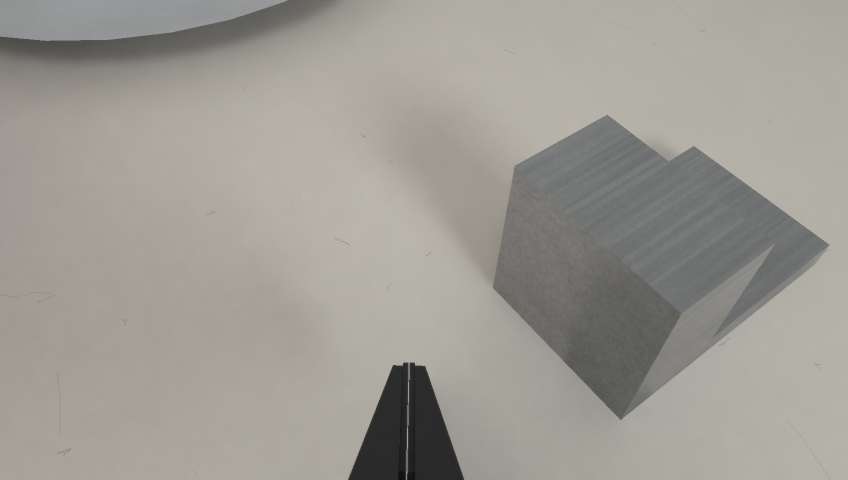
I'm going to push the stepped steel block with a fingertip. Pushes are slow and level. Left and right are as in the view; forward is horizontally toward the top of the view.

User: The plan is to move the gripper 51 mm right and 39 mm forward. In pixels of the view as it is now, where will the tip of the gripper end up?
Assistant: [619, 253]

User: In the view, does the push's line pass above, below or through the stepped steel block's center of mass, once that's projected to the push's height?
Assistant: Through it

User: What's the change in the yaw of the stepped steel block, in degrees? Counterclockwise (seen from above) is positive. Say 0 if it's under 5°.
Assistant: 0
